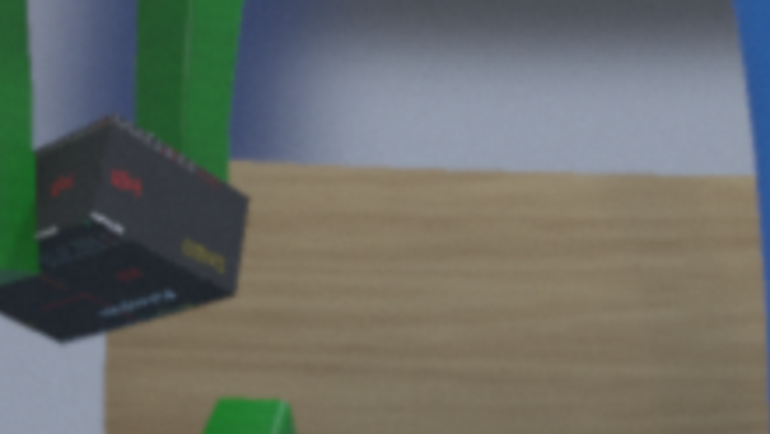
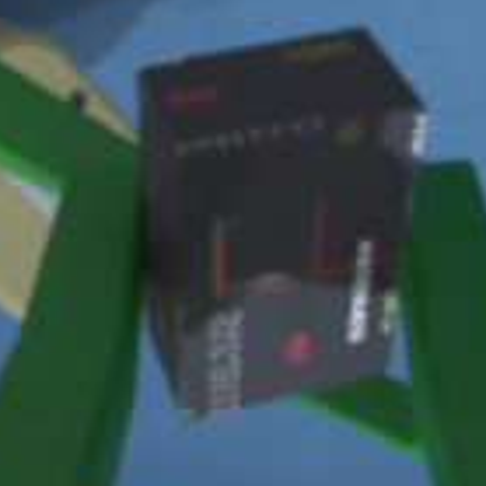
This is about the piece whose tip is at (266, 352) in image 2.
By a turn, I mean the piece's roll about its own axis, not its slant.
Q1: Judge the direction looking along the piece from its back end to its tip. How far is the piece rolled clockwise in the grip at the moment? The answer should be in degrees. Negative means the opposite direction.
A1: -20
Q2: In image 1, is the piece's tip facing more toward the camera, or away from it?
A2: toward
